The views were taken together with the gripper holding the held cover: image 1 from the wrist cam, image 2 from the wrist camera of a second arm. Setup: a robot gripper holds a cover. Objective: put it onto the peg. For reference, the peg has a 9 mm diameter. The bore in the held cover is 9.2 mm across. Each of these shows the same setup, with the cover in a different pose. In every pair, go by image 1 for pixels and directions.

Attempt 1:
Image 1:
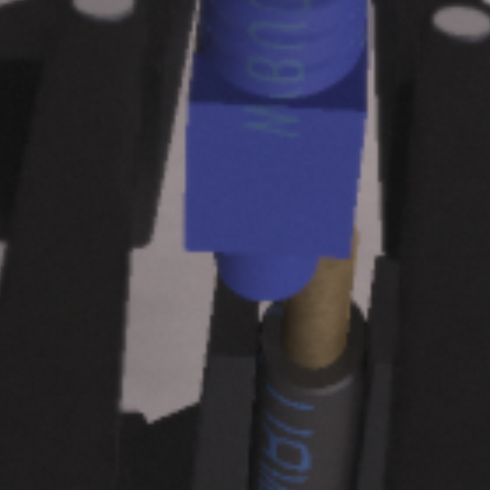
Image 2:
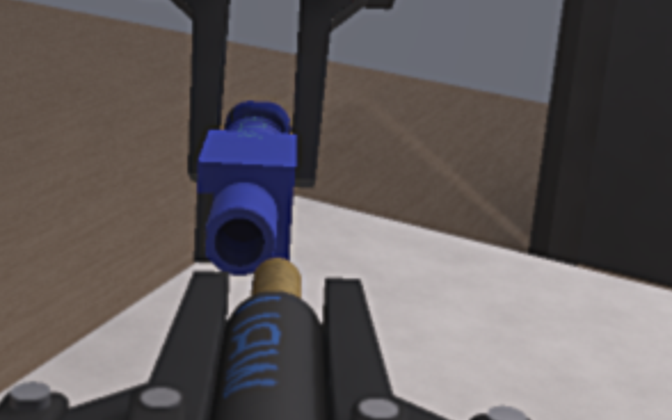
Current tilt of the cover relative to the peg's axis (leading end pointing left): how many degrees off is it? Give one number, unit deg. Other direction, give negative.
0

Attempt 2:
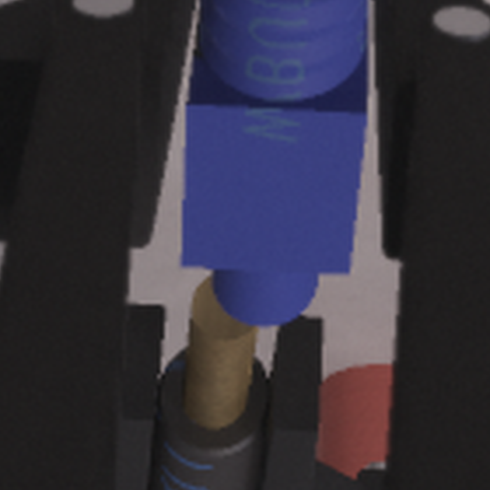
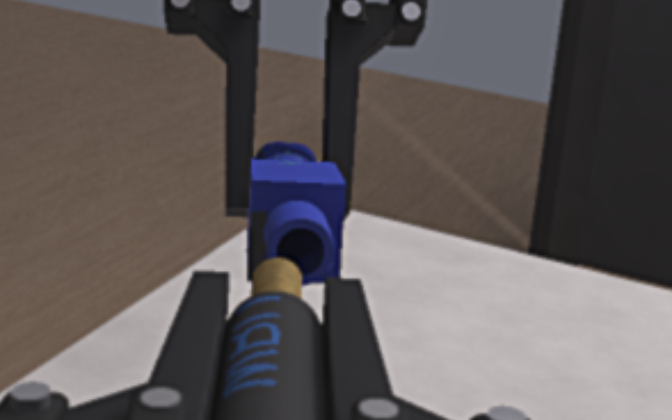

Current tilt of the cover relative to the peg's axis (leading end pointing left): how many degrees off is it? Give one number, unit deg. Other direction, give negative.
-3
